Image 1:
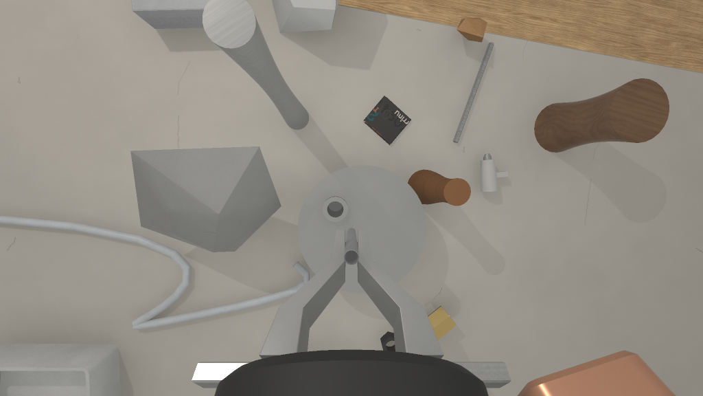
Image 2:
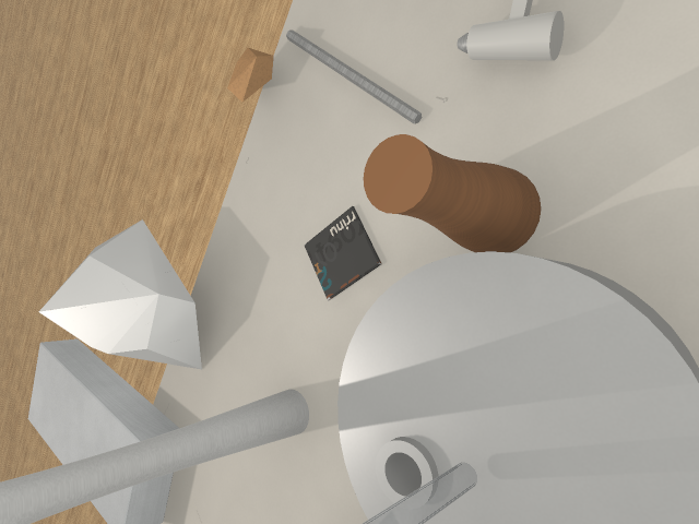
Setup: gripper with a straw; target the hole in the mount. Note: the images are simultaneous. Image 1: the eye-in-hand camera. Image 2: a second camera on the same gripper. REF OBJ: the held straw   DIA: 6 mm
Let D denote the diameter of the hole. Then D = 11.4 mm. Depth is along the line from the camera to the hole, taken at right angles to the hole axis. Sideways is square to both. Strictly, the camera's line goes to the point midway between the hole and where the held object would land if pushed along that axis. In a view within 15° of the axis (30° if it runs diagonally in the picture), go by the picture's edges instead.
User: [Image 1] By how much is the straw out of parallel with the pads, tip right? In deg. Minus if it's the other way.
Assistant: 0
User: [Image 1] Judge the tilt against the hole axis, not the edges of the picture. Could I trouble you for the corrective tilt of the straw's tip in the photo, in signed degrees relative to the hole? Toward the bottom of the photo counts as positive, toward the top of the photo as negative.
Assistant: -6°
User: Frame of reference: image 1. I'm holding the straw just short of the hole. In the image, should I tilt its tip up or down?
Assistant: Up
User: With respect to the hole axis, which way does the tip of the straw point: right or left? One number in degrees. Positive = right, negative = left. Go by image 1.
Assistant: 3
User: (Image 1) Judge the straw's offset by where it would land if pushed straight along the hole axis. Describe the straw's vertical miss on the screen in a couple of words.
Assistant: Too far down
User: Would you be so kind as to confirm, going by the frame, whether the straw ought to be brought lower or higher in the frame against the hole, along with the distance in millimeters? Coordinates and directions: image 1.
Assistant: Higher, 16 mm
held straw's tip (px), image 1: [351, 232]
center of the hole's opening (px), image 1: [335, 209]
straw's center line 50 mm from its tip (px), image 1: [351, 243]
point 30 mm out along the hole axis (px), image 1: [335, 216]
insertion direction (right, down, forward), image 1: [-0.06, -0.09, 0.99]
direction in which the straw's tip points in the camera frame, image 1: [0.00, 0.01, 1.00]
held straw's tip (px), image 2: [466, 475]
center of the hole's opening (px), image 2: [402, 474]
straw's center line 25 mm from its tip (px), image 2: [406, 515]
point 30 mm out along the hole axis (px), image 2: [334, 521]
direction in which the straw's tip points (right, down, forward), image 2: [0.68, 0.02, 0.73]
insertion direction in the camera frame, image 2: [0.59, 0.04, 0.81]
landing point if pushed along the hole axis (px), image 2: [469, 472]
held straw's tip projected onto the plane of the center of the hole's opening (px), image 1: [351, 231]
